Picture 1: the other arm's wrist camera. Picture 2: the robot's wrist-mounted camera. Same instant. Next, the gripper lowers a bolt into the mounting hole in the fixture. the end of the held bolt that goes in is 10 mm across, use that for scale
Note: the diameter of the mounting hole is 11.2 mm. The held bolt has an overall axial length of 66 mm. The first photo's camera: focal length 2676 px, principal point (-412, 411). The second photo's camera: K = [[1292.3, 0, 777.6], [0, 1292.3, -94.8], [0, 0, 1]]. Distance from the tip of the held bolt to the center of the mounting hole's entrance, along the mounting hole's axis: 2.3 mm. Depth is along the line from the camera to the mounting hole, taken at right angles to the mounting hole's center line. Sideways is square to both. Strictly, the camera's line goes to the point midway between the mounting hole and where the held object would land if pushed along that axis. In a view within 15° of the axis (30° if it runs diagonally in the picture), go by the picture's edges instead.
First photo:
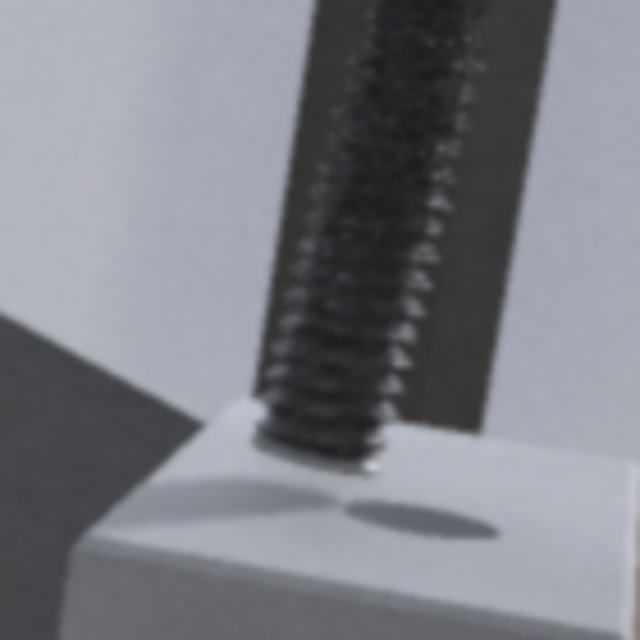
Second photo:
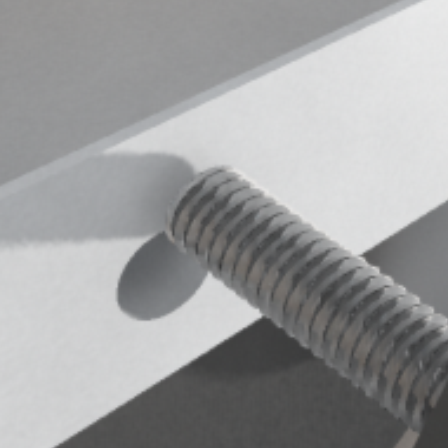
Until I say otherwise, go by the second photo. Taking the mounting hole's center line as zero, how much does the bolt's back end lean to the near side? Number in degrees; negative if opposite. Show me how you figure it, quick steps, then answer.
Tip at (203, 204)
30 mm back along its center line: (395, 347)
If it were straight, that would be at (386, 336)
The difference has a component of 15.3 px to the far side
At about 5.95 px/mm, that's 15.3 / 5.95 = 2.6 mm
Its back end leans asin(2.6 / 30) = 5° that way, so its tip points to the near side
Answer: -5
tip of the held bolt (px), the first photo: (314, 459)
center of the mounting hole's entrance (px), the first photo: (419, 520)
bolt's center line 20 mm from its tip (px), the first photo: (381, 192)
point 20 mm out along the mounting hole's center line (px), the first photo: (467, 242)
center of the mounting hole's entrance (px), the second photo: (166, 273)
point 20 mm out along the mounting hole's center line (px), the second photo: (279, 361)
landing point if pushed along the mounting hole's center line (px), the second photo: (190, 195)
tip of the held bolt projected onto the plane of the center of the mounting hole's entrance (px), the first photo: (309, 490)
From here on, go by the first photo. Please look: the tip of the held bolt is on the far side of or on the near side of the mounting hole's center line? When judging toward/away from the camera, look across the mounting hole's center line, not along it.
far side
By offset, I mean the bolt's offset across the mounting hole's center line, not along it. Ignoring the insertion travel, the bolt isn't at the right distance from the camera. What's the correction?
Bring it closer to the camera.
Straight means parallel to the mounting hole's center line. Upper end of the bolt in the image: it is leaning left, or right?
right
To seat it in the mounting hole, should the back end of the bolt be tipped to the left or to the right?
left
